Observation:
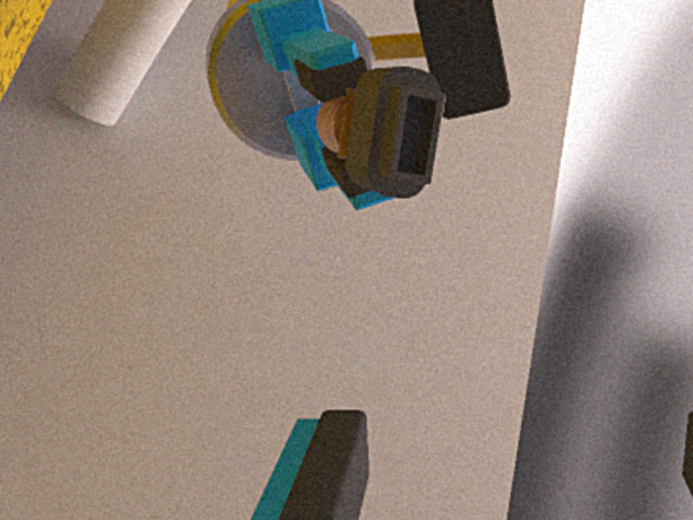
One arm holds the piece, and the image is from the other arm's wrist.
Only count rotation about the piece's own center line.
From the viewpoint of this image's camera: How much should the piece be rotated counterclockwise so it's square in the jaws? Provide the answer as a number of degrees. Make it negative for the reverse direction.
27
